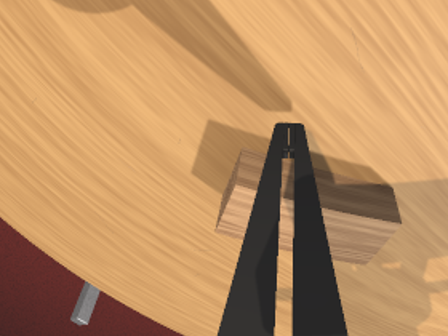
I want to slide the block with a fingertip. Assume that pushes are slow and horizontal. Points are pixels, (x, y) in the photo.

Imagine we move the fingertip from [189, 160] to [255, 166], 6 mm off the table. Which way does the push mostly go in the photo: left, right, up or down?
right

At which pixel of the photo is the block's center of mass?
[307, 212]

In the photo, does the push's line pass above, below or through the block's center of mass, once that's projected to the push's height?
Above it

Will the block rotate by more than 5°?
Yes.
